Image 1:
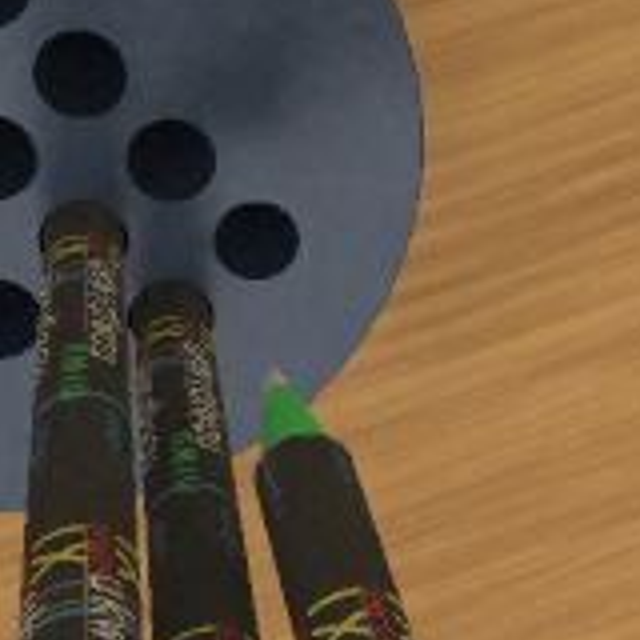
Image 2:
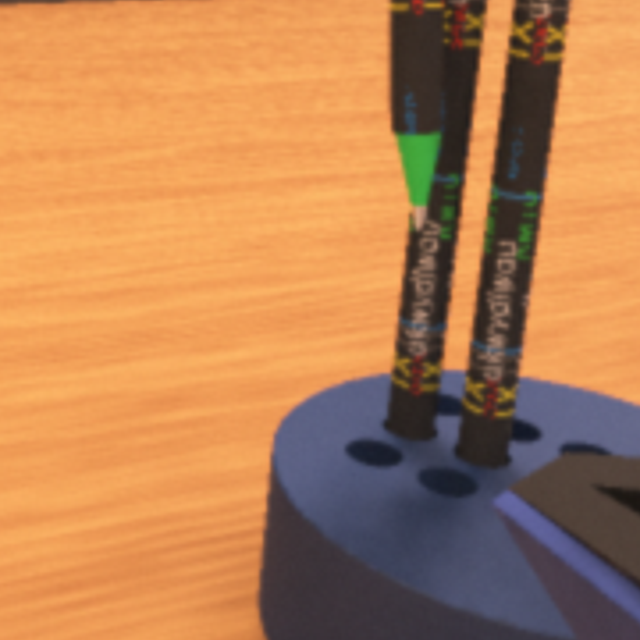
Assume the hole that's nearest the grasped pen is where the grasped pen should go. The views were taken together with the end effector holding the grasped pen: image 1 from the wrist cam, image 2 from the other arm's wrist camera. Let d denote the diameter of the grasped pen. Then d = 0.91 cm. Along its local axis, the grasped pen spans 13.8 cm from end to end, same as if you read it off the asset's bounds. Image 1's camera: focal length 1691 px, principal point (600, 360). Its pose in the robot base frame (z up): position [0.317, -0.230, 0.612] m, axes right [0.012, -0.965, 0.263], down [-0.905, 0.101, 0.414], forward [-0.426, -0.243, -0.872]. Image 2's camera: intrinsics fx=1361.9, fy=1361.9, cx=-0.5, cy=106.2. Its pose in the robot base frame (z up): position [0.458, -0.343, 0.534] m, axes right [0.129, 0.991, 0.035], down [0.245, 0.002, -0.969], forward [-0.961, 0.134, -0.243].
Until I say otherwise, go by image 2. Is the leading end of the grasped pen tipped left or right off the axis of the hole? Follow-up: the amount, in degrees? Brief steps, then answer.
Leading end at (418, 229)
30 mm back along its center line: (416, 58)
If it were straight, that would be at (438, 61)
The difference has a component of 21.9 px left
At about 6.13 px/mm, that's 21.9 / 6.13 = 3.6 mm
Its tail end leans asin(3.6 / 30) = 7° that way, so its leading end points right
Answer: 7° right

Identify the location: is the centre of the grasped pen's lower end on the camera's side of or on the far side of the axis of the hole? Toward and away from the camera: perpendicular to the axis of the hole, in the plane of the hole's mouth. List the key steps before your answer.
Image 2: leading end at (418, 229), hole at (374, 453)
Image 1: leading end at (272, 370), hole at (256, 241)
Let g be the gap along the axis, d the offset away from image 2's camera, and s the offset to the right in image 2
s ≈ 3.3 mm
In image 2 it looks 39.0 mm out along the axis: 0.89 g + 0.45 d = 39.0
In image 1 it looks 12.7 mm out along the axis: 0.36 g + 0.77 d - 0.52 s = 12.7
Solving: g = 45.0 mm, d = -2.3 mm
Answer: Camera's side

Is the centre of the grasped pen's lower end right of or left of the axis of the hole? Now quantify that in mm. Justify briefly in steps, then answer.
Leading end at (418, 229), hole at (374, 453)
Gap along the axis ≈ 44.8 mm
Pushed straight in, it lands at (392, 461)
Its miss has a component of 18.8 px right
Scale that way ≈ 5.71 px/mm
Offset = 18.8 / 5.71 = 3.3 mm
Answer: 3.3 mm right

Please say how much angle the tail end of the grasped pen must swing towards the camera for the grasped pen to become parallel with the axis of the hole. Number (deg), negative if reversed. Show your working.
If it were straight, the grasped pen would be seen about 72° from end-on
It's seen about 79° from end-on
Its tail end leans 79 - 72 = 7° away from the camera, so its leading end points towards the camera
Answer: 7
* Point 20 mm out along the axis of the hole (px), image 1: (271, 304)
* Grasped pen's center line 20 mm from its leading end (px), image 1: (309, 492)
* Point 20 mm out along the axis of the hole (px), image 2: (385, 352)
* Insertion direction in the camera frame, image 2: [-0.03, 0.97, 0.24]
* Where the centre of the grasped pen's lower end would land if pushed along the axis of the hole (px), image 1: (237, 216)

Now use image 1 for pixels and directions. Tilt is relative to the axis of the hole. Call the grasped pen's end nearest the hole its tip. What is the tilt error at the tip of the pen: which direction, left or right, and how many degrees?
Left, 2°

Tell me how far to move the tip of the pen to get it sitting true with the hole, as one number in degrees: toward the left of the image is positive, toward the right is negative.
-2°

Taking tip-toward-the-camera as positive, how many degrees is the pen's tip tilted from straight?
9 degrees

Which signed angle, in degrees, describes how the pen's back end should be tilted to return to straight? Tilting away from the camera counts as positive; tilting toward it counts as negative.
-9°
